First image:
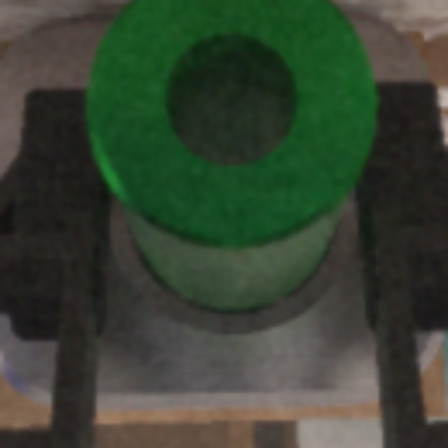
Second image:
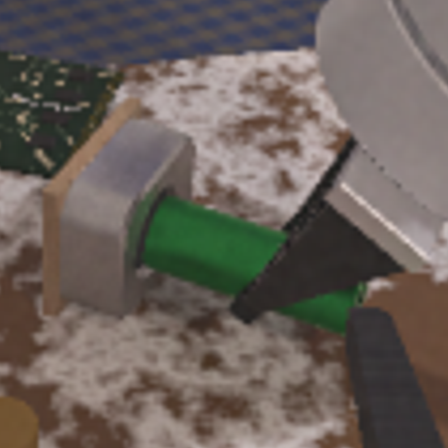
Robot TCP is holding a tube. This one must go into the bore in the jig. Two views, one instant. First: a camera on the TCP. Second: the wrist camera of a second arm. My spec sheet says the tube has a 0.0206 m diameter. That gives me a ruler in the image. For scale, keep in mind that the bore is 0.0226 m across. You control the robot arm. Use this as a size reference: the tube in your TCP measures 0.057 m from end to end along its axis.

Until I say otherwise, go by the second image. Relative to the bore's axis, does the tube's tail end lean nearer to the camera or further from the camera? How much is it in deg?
0 degrees
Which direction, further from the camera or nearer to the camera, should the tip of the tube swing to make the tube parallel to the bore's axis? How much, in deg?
0 degrees
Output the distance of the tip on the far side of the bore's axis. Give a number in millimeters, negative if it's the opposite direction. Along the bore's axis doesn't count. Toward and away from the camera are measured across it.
0
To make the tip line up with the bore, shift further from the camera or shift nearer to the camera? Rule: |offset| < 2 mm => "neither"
neither
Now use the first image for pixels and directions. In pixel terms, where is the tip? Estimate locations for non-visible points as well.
[233, 203]
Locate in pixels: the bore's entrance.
[232, 199]
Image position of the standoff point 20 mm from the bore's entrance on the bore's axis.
[231, 170]
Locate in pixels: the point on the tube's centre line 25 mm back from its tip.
[232, 166]
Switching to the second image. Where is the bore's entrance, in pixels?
[156, 232]
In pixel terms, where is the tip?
[160, 231]
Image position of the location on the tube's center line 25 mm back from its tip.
[246, 261]
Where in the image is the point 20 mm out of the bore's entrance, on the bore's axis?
[225, 255]
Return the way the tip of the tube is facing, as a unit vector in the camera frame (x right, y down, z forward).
[-0.91, -0.32, 0.28]
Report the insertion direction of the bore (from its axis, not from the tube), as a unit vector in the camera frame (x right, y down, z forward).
[-0.91, -0.32, 0.28]
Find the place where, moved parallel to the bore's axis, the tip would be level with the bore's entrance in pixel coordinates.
[156, 230]
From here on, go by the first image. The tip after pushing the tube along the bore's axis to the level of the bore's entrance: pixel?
[233, 204]
